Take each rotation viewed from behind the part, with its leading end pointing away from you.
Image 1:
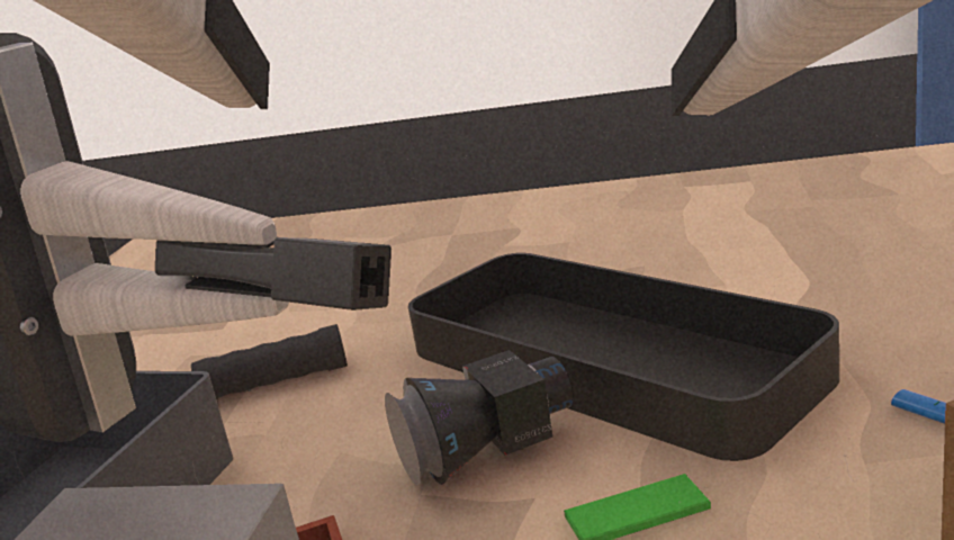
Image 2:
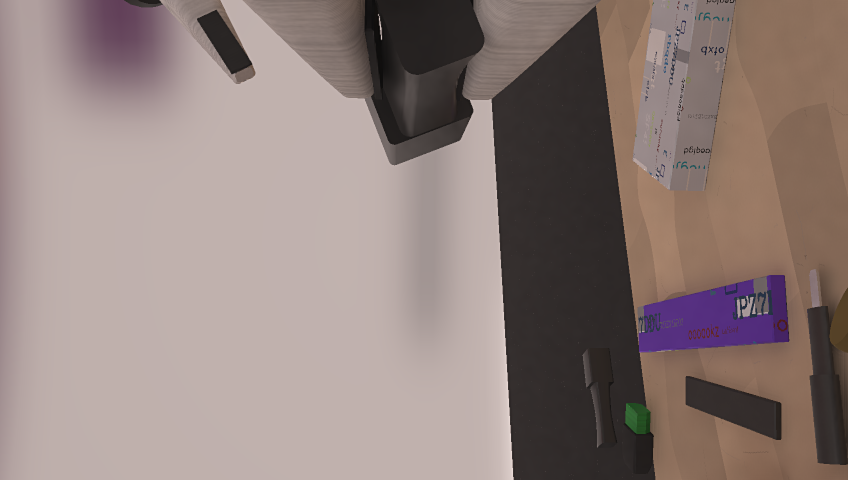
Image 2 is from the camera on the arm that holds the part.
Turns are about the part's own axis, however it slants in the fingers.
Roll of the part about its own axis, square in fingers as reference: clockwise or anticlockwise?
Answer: anticlockwise
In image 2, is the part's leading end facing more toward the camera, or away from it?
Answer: away
